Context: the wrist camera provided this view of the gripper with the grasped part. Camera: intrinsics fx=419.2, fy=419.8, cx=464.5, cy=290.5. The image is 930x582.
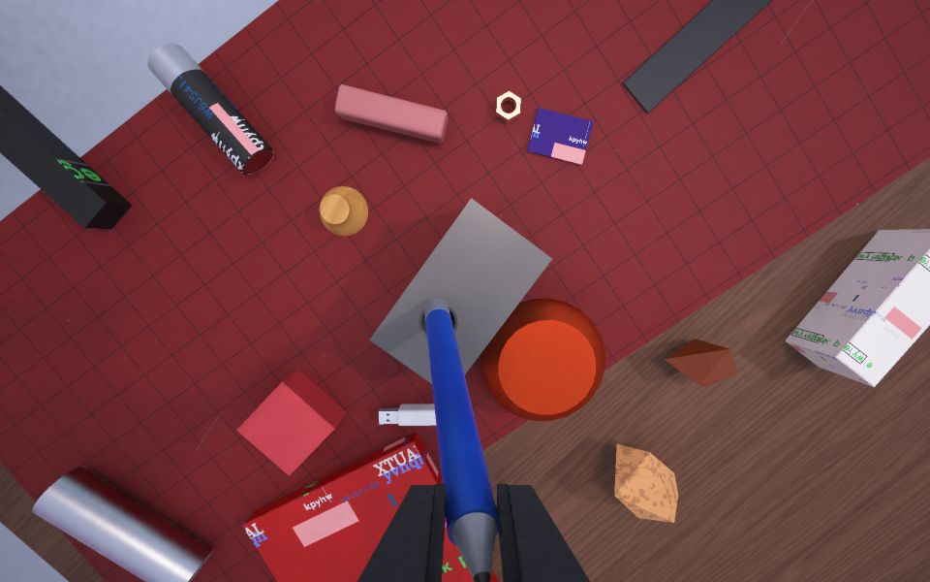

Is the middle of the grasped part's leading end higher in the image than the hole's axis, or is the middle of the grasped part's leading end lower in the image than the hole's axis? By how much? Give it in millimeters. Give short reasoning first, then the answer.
Leading end at (436, 308), hole at (438, 322)
Gap along the axis ≈ 1.4 mm
Pushed straight in, it lands at (436, 308)
Its miss has a component of 14.6 px up in the image
Scale that way ≈ 2.15 px/mm
Offset = 14.6 / 2.15 = 6.8 mm
Answer: Higher, 6.8 mm
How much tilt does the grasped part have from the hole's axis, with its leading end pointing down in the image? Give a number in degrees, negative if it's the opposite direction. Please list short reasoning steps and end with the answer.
Leading end at (436, 308)
50 mm back along its center line: (446, 366)
If it were straight, that would be at (425, 333)
The difference has a component of 34.4 px down in the image
At about 2.87 px/mm, that's 34.4 / 2.87 = 12.0 mm
Its rear end leans asin(12.0 / 50) = 14° that way, so its leading end points up in the image
Answer: -14
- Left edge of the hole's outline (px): (421, 322)
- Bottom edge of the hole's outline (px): (438, 339)
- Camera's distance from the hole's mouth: 19.4 cm
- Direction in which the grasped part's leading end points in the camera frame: [-0.13, -0.36, 0.92]
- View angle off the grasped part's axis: 24 degrees
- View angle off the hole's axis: 12 degrees
